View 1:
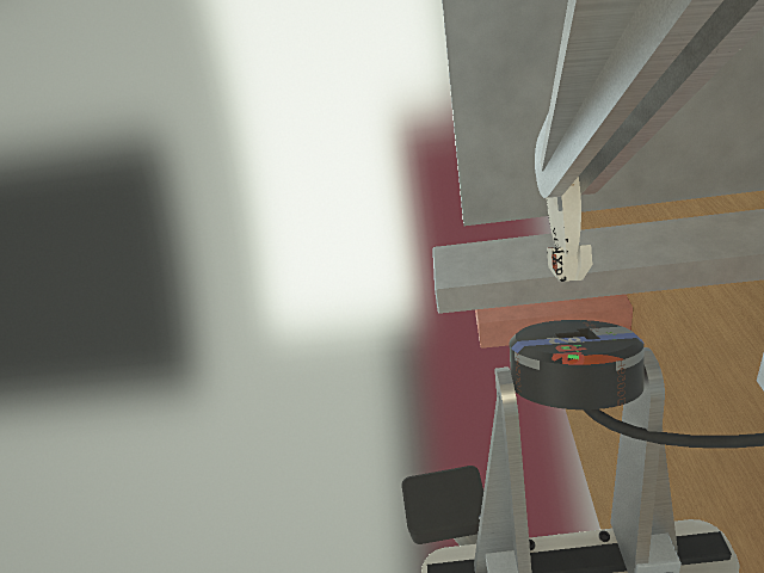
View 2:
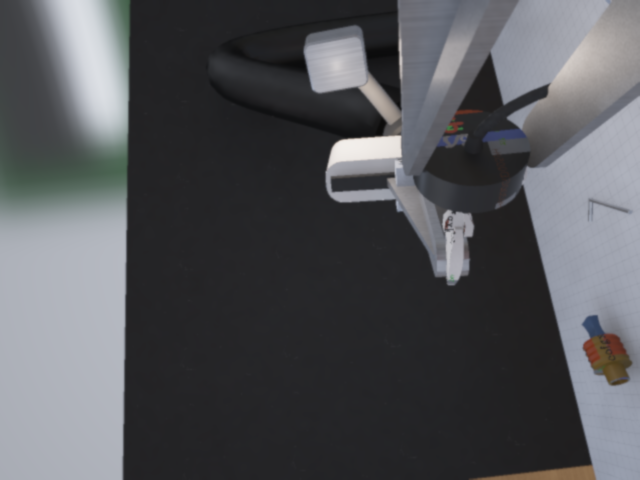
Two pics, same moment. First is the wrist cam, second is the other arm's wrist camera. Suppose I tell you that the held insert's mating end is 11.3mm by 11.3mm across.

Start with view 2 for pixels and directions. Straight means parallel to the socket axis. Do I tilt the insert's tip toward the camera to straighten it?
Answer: Yes.

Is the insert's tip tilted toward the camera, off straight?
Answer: No.

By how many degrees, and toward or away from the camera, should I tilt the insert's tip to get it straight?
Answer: 7 degrees, toward the camera.

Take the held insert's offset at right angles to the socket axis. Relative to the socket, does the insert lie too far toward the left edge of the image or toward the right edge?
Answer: It lies too far toward the left edge.
